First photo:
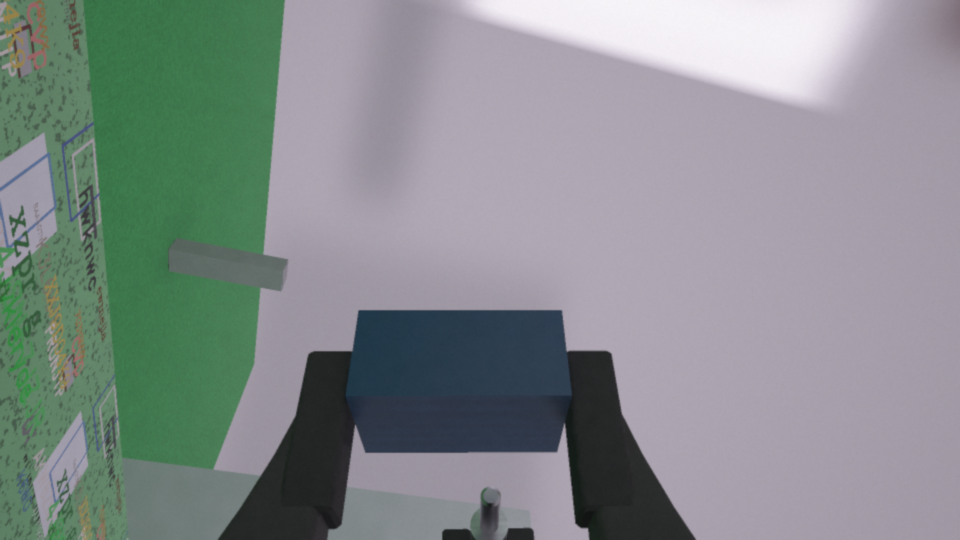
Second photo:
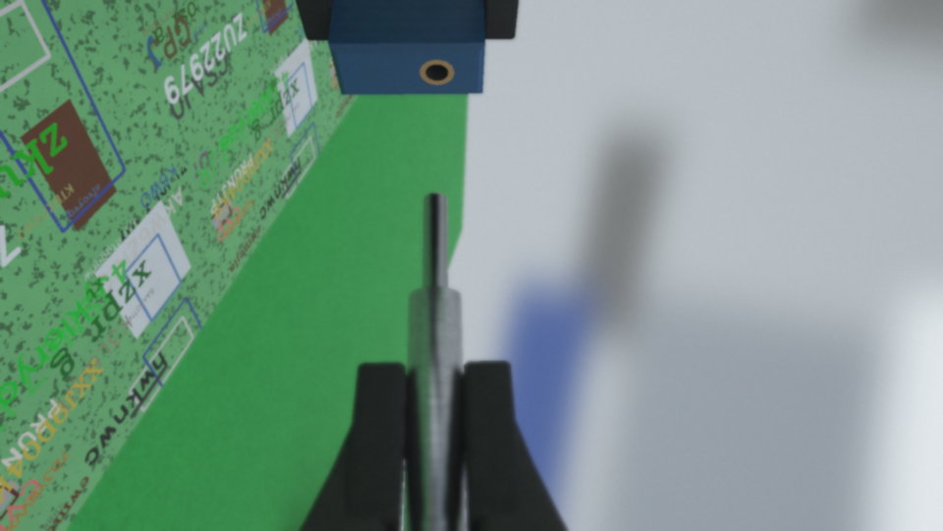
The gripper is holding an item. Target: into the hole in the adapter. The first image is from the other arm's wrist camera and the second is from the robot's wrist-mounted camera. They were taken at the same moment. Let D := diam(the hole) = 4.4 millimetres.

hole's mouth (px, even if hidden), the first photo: (495, 418)
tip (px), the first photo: (490, 495)
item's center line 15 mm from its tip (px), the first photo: (489, 520)
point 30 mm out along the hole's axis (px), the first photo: (491, 487)
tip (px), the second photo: (435, 196)
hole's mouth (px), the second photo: (437, 72)
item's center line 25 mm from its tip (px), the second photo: (435, 341)
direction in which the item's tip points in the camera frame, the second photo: [-0.02, -0.90, 0.44]
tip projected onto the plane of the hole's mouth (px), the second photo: (435, 64)
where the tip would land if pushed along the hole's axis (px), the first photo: (494, 430)
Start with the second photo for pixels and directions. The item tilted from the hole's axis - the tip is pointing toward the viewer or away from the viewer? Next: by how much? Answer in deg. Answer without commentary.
0 deg
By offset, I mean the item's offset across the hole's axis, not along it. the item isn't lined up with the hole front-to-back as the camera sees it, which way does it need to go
back, away from the camera
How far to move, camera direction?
2 mm away from the camera.
